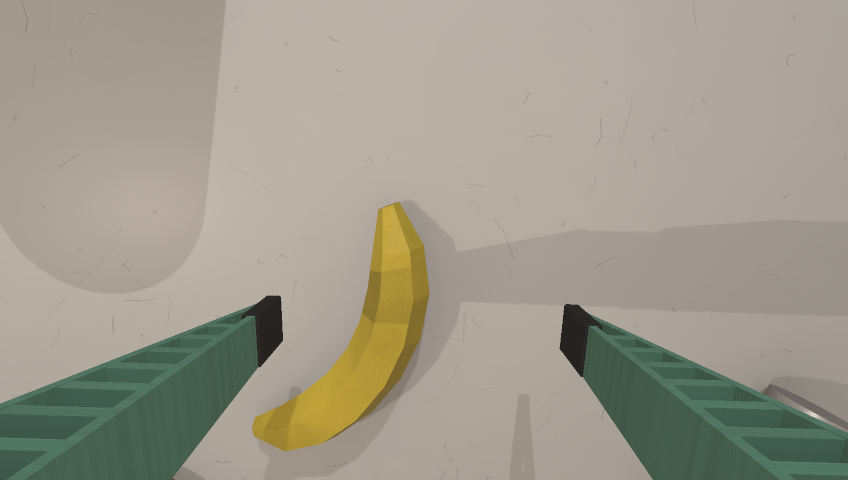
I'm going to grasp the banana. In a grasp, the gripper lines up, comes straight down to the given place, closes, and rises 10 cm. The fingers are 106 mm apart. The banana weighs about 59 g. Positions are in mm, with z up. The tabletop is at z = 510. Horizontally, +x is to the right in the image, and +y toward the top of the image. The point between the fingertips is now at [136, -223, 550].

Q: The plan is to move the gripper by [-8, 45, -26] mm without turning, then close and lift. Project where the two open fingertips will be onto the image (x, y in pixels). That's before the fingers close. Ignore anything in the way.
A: [279, 194] and [527, 202]

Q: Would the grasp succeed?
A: No
